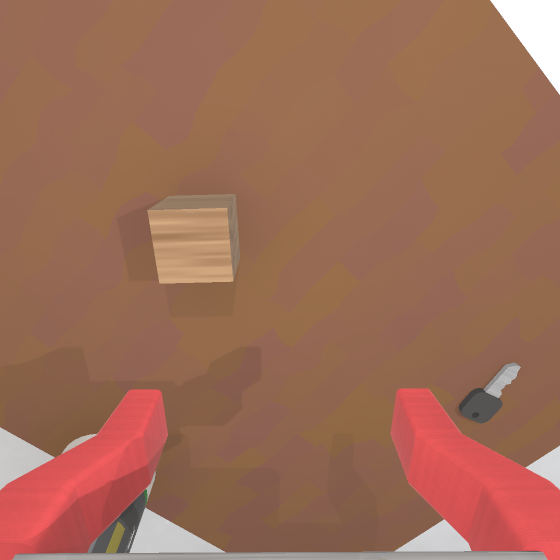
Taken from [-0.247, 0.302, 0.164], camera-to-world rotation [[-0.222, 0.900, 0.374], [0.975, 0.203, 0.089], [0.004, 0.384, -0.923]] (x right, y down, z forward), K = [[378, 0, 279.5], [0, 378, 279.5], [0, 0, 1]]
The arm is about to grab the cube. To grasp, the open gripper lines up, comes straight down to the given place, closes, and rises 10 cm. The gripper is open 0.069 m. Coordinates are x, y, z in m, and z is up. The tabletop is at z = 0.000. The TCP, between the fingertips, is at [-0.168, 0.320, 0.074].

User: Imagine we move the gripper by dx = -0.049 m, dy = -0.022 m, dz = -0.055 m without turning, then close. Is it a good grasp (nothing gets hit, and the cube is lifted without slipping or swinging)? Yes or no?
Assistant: No

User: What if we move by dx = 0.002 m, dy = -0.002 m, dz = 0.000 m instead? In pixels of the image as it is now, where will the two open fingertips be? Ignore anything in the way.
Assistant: [156, 417] and [383, 416]

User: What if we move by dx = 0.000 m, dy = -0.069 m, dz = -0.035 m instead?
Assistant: [5, 315] and [191, 315]
